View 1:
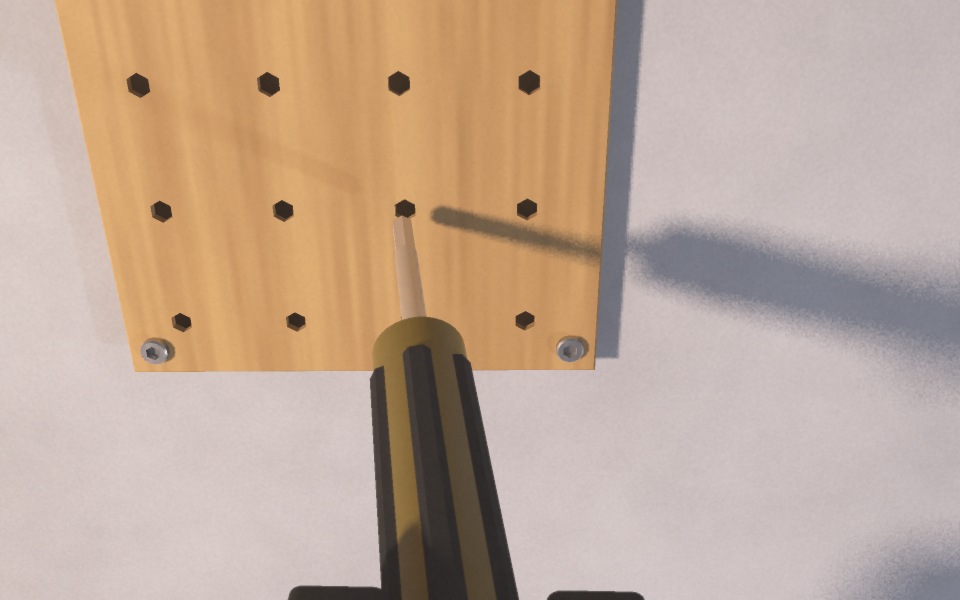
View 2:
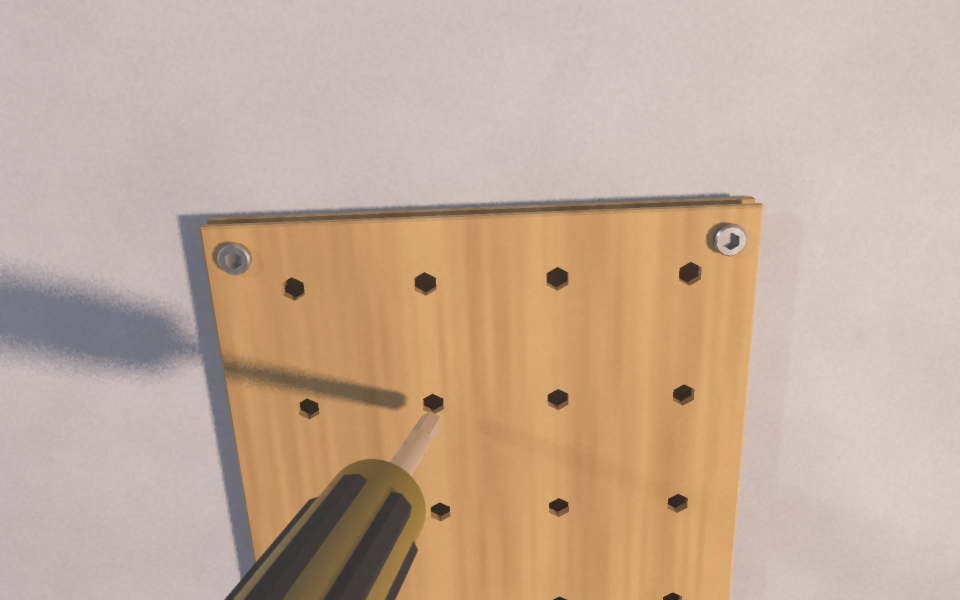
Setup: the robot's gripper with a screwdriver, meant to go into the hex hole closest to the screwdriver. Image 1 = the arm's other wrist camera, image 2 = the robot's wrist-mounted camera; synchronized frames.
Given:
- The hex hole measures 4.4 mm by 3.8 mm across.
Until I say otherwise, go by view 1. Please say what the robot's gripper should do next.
Swing the screwdriver's tail end 11° left and 8° towards the camera, pivoting on its tip. Then push it straight in.

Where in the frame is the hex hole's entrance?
x=405, y=210

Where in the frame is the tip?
x=402, y=224

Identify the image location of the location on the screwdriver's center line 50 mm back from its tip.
x=427, y=420

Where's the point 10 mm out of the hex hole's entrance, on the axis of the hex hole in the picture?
x=400, y=229

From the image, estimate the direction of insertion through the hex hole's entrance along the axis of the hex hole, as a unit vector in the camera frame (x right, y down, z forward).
[0.00, -0.43, 0.90]

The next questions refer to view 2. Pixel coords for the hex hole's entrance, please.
x=433, y=404

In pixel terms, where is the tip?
x=431, y=421

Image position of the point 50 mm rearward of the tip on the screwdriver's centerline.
x=344, y=556

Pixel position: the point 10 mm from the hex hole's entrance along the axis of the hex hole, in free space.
x=430, y=431

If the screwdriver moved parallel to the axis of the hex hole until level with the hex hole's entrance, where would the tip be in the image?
x=433, y=403

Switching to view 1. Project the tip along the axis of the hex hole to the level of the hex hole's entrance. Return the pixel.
x=405, y=211

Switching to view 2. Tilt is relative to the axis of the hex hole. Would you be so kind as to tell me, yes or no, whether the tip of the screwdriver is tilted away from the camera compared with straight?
Yes

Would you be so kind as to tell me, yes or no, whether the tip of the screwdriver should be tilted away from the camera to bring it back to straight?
No
